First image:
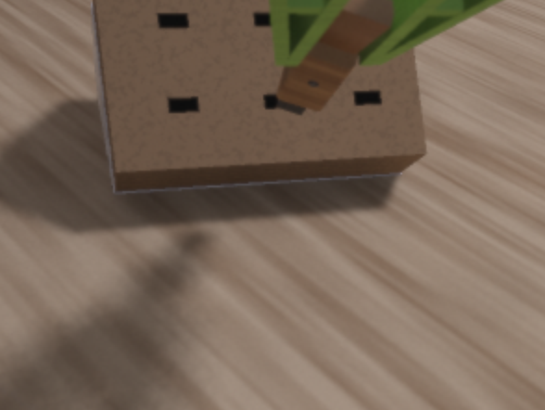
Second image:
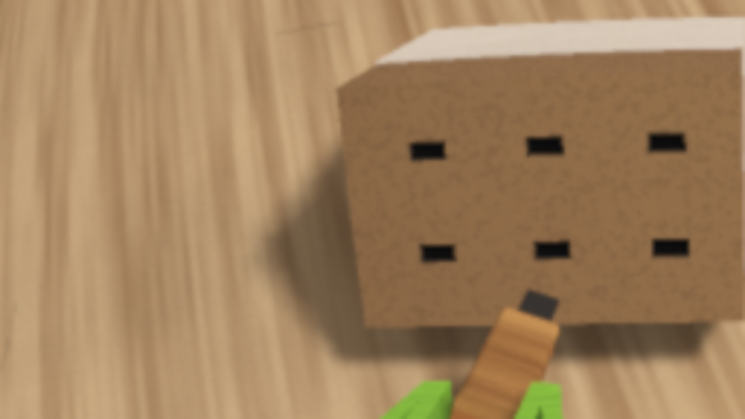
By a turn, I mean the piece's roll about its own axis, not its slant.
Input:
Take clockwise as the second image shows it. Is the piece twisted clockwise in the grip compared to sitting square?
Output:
yes

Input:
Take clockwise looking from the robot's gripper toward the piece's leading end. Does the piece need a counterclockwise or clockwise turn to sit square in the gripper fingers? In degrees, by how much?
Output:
counterclockwise, 20°

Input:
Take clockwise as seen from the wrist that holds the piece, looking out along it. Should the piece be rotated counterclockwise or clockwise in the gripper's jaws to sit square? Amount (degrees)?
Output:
counterclockwise, 20°
